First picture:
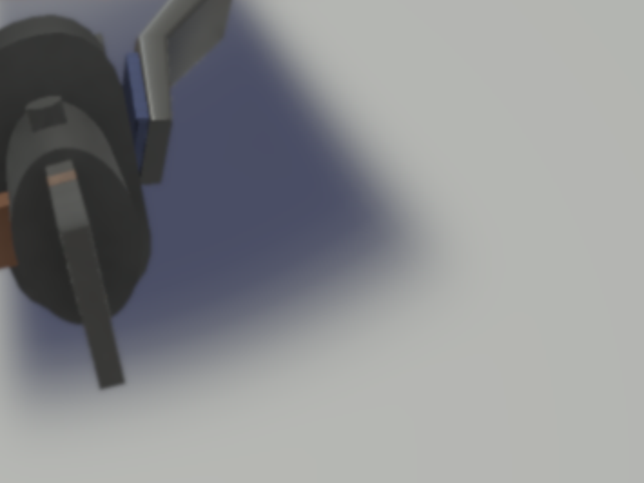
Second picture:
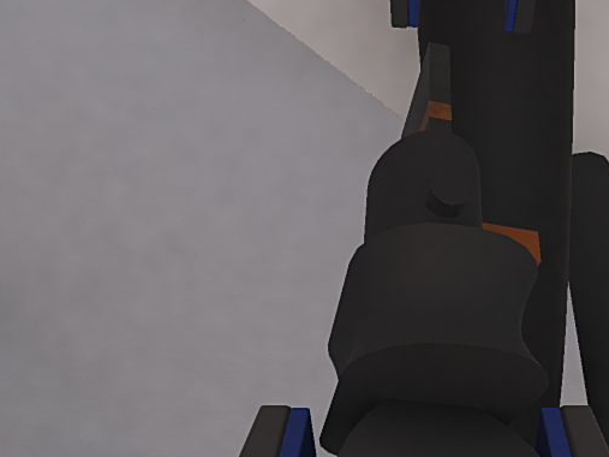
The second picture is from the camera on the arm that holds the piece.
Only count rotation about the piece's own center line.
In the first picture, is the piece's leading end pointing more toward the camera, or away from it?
Toward
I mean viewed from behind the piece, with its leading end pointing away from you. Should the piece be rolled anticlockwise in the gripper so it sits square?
Yes
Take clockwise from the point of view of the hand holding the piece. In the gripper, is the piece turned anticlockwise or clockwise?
Clockwise
